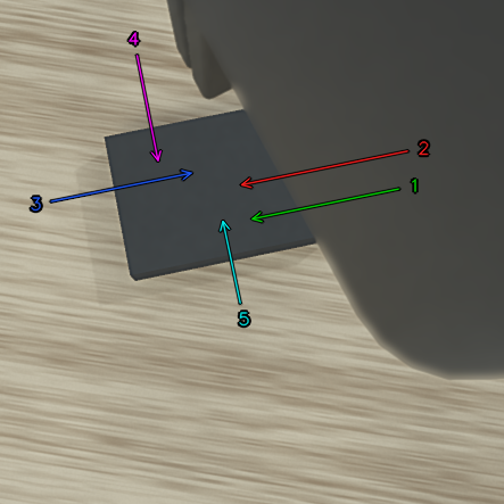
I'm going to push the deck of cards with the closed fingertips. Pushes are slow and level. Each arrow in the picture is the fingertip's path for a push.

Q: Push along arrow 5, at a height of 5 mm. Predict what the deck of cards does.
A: It slides along with almost no turn.
